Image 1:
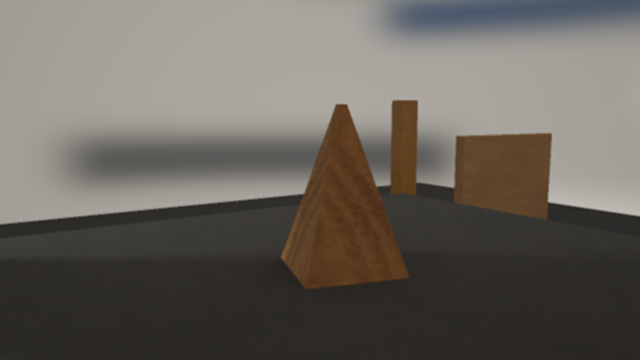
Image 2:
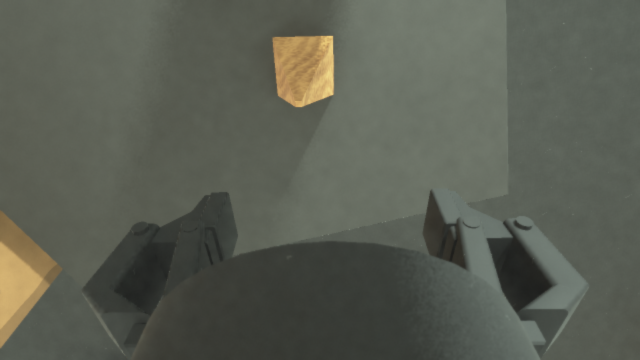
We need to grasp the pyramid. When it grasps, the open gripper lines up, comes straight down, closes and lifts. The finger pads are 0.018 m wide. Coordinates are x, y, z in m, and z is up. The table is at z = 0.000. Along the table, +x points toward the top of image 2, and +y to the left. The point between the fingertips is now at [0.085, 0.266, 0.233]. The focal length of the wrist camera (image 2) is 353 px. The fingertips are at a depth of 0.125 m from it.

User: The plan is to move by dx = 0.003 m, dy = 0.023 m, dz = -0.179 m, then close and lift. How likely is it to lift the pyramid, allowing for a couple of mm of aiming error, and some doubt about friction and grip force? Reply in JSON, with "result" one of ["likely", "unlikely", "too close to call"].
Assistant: {"result": "too close to call"}

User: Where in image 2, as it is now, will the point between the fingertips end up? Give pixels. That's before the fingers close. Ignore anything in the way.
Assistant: [297, 59]

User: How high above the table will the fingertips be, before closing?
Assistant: 0.054 m

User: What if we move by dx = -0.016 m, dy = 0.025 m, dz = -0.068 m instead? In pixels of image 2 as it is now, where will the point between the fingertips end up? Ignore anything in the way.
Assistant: [280, 155]

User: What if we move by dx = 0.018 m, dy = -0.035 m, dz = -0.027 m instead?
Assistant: [419, 133]

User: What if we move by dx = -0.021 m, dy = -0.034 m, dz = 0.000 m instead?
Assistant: [416, 255]

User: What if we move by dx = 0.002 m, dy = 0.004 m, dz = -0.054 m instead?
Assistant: [320, 137]

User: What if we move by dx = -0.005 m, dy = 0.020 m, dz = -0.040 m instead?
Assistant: [284, 165]

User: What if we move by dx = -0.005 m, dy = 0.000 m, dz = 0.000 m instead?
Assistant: [329, 223]

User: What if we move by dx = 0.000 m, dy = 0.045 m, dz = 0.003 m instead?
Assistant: [201, 218]

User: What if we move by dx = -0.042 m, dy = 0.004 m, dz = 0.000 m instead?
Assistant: [319, 290]
